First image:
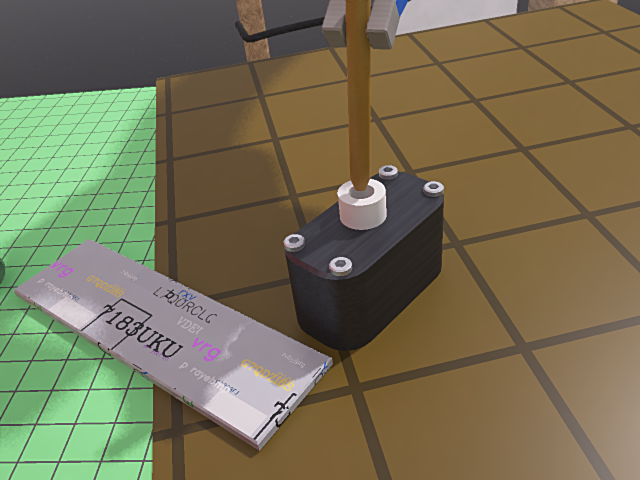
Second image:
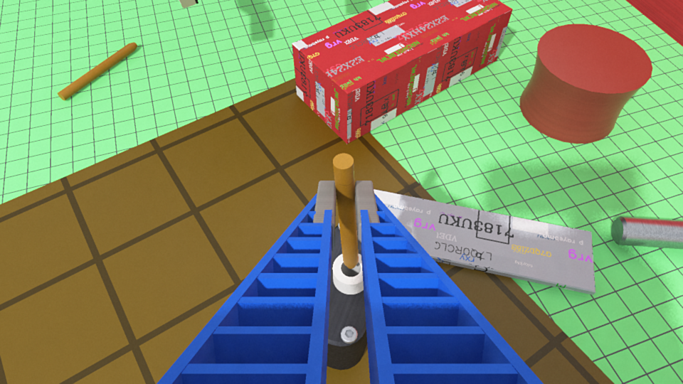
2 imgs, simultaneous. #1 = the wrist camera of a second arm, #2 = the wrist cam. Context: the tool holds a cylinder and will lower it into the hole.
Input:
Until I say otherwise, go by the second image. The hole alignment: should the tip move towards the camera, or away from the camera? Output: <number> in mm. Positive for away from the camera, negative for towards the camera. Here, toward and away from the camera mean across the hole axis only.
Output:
-0.6
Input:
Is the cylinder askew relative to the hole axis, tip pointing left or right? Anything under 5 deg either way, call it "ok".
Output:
ok
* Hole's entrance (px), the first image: (361, 191)
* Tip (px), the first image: (360, 187)
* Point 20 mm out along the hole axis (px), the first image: (357, 135)
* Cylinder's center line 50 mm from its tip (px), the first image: (358, 29)
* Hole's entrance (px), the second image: (350, 267)
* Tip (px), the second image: (351, 264)
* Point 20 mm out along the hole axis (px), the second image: (351, 243)
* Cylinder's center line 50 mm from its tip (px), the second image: (345, 192)
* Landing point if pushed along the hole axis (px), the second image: (351, 266)
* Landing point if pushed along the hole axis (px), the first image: (360, 192)
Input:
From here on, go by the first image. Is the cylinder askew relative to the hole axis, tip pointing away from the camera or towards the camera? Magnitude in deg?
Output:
Away, 1 deg
